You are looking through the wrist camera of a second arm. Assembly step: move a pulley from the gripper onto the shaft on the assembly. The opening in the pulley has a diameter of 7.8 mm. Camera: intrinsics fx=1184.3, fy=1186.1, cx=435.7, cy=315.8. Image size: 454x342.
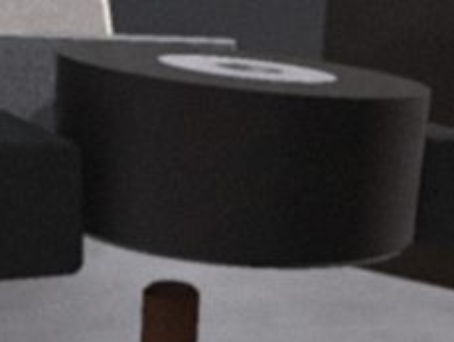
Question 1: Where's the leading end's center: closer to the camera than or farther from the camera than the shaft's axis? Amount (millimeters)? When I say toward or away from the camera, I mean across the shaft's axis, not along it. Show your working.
Leading end at (236, 223), shaft at (171, 285)
Gap along the axis ≈ 7.1 mm
Pushed straight on, it lands at (232, 282)
Its miss has a component of 6.2 px farther from the camera
Scale that way ≈ 2.16 px/mm
Offset = 6.2 / 2.16 = 2.9 mm
Answer: 2.9 mm farther

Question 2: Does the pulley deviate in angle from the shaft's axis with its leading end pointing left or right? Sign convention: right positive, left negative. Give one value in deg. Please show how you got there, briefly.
Leading end at (236, 223)
10 mm back along its center line: (242, 137)
If it were straight, that would be at (241, 137)
The difference has a component of 1.4 px right
At about 8.89 px/mm, that's 1.4 / 8.89 = 0.2 mm
Its tail end leans asin(0.2 / 10) = 1° that way, so its leading end points left
Answer: -1

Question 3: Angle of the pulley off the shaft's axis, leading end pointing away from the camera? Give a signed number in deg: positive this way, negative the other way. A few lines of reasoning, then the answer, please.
If it were straight, the pulley would be seen about 78° from end-on
It's seen about 77° from end-on
Its tail end leans 78 - 77 = 1° closer to the camera, so its leading end points farther from the camera
Answer: 1
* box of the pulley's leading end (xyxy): [50, 185, 411, 271]
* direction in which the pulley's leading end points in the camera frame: [-0.12, 0.95, 0.28]
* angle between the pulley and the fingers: 92°
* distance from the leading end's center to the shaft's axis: 7.5 mm
